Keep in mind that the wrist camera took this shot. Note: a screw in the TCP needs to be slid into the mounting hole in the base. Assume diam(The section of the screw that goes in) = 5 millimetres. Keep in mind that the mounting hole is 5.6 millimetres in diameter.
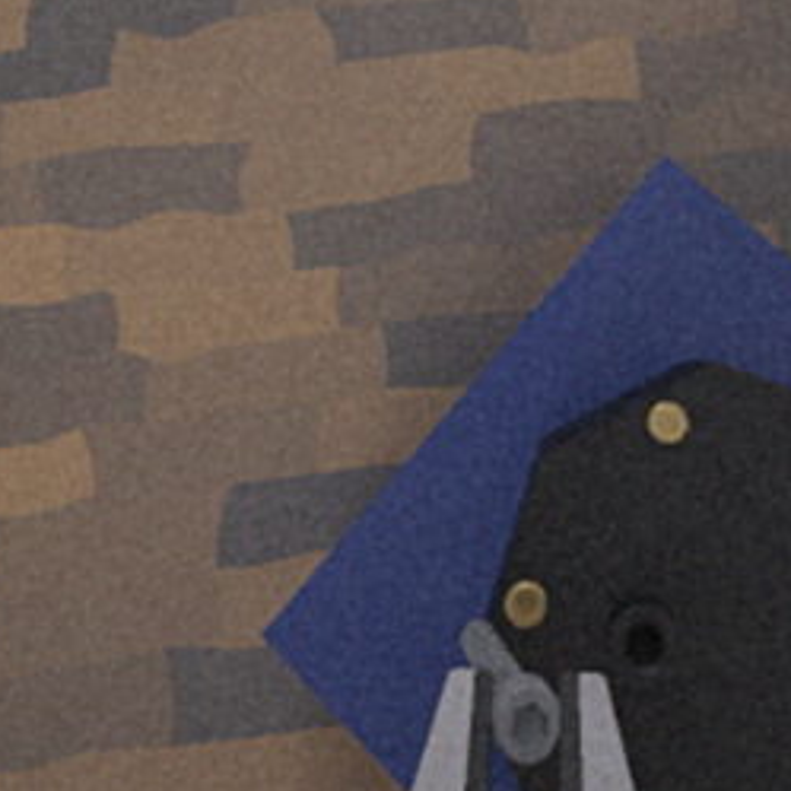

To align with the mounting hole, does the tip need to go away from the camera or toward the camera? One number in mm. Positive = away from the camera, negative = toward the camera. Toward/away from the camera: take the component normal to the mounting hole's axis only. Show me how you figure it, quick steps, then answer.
Tip at (477, 638), mounting hole at (646, 648)
Gap along the axis ≈ 1.6 mm
Pushed straight in, it lands at (478, 635)
Its miss has a component of 30.0 px toward the camera
Scale that way ≈ 7.67 px/mm
Offset = 30.0 / 7.67 = 3.9 mm
=> 3.9
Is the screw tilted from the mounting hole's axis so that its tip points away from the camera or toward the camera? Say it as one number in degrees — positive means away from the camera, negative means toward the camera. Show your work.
Tip at (477, 638)
30 mm back along its center line: (514, 700)
If it were straight, that would be at (462, 716)
The difference has a component of 9.0 px toward the camera
At about 9.9 px/mm, that's 9.0 / 9.9 = 0.9 mm
Its tail end leans asin(0.9 / 30) = 2° that way, so its tip points away from the camera
=> 2
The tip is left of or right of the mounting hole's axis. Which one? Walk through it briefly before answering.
Tip at (477, 638), mounting hole at (646, 648)
Gap along the axis ≈ 1.6 mm
Pushed straight in, it lands at (478, 635)
Its miss has a component of 166.7 px left
Scale that way ≈ 6.75 px/mm
Offset = 166.7 / 6.75 = 24.7 mm
=> left
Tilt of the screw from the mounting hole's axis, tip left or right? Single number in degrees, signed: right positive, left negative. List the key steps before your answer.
Tip at (477, 638)
30 mm back along its center line: (514, 700)
If it were straight, that would be at (462, 716)
The difference has a component of 52.9 px right
At about 8.59 px/mm, that's 52.9 / 8.59 = 6.2 mm
Its tail end leans asin(6.2 / 30) = 12° that way, so its tip points left
=> -12
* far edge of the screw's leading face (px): (478, 657)
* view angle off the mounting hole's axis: 16°
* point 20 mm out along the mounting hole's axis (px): (664, 697)
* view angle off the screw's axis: 15°
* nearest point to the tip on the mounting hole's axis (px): (647, 651)
